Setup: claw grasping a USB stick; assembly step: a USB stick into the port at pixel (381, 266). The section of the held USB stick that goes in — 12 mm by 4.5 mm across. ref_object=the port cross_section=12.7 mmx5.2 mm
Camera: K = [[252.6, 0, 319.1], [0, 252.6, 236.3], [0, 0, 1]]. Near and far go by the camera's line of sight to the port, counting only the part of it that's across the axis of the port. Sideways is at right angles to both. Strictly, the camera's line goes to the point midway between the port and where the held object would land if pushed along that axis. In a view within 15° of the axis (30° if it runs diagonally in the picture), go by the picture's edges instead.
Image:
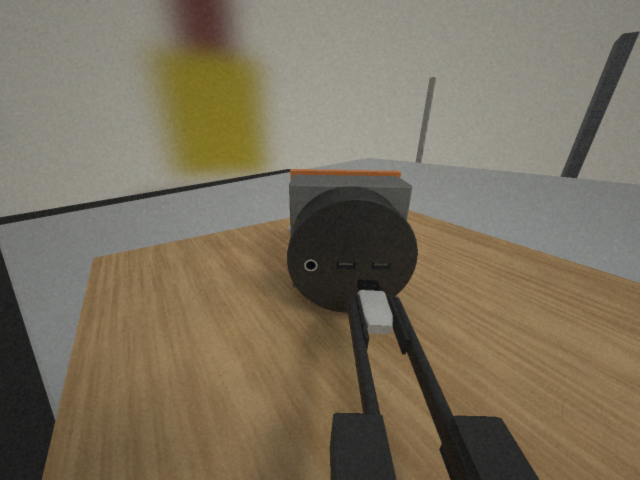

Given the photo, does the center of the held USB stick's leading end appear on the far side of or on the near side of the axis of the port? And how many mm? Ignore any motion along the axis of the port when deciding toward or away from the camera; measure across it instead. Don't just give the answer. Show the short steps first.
Tip at (367, 283), port at (381, 266)
Gap along the axis ≈ 20.2 mm
Pushed straight in, it lands at (362, 265)
Its miss has a component of 7.0 px to the near side
Scale that way ≈ 1.29 px/mm
Offset = 7.0 / 1.29 = 5.4 mm
=> 5.4 mm to the near side
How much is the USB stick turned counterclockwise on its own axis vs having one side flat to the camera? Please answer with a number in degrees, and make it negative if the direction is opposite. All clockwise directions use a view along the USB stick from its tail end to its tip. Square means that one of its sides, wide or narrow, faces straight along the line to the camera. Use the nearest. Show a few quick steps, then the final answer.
Across its tip, its midline runs from (357, 282) to (377, 283)
Square to the camera, that would run from (357, 285) to (377, 280)
So it's rolled about 19° clockwise
=> -19
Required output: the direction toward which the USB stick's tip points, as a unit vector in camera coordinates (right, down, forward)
[0.02, -0.41, 0.91]
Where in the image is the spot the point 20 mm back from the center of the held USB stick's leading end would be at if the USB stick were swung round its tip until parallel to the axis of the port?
(374, 305)
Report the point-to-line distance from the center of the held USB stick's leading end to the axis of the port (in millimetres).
12.7
